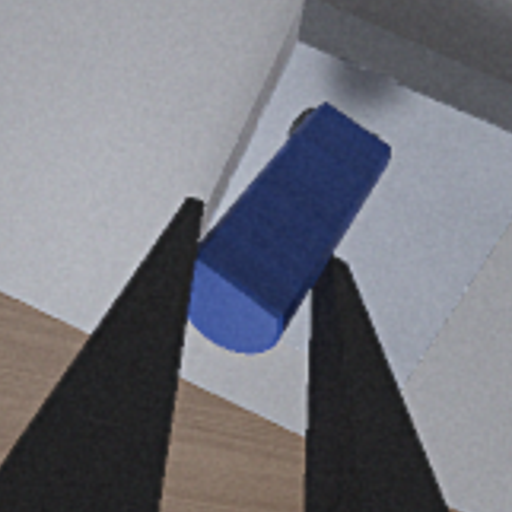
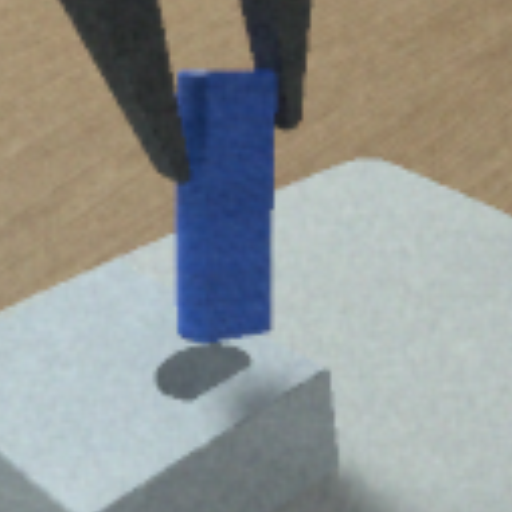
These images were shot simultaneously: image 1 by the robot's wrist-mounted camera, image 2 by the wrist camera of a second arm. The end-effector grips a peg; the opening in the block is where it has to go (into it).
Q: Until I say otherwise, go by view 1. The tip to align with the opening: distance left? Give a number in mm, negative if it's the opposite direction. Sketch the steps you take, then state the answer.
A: Tip at [348, 140], opening at [333, 144]
Gap along the axis ≈ 14.6 mm
Pushed straight in, it lands at [349, 110]
Its miss has a component of 13.8 px right
Scale that way ≈ 4.05 px/mm
Offset = 13.8 / 4.05 = 3.4 mm
=> +3.4
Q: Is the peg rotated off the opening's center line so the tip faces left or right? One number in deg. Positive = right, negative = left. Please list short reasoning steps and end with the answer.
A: Tip at [348, 140]
50 mm back along its center line: [247, 276]
If it were straight, that would be at [342, 286]
The difference has a component of 95.6 px left
At about 5.65 px/mm, that's 95.6 / 5.65 = 16.9 mm
Its rear end leans asin(16.9 / 50) = 20° that way, so its tip points right
=> +20
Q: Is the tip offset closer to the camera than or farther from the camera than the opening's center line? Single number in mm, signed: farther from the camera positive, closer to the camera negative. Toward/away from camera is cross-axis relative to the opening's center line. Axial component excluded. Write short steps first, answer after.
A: View 1: tip at [348, 140], opening at [333, 144]
View 2: tip at [224, 333], opening at [203, 371]
Let g be the gap along the axis, d the offset away from view 1's camera, and s the offset to the right in view 1
s ≈ 3.4 mm
In view 1 it looks -1.2 mm out along the axis: 0.51 g + 0.86 d - 0.01 s = -1.2
In view 2 it looks 7.4 mm out along the axis: 0.83 g + 0.32 d - 0.45 s = 7.4
Solving: g = 14.6 mm, d = -10.0 mm
=> -10.0
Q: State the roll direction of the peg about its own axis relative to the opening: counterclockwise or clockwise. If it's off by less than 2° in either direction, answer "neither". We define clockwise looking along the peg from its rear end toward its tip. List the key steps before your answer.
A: Across its tip, its midline runs from [313, 115] to [383, 165]
Matched to the opening, that would run from [312, 117] to [384, 163]
So it's rolled about 4° clockwise
=> clockwise
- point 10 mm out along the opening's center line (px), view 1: [332, 165]
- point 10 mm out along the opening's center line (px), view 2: [197, 335]
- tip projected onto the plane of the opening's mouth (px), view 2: [233, 386]
